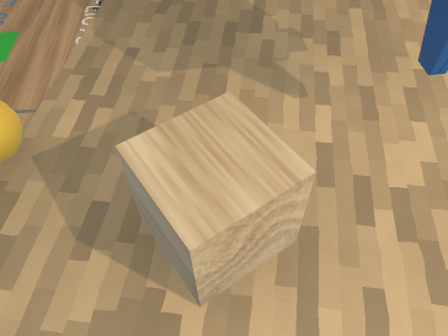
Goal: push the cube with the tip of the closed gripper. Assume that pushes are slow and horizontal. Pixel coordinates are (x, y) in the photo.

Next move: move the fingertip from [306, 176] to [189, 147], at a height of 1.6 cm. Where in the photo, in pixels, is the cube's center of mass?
[215, 198]

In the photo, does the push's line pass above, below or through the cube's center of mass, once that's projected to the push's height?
Above it

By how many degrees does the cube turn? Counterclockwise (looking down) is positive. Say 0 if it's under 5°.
30
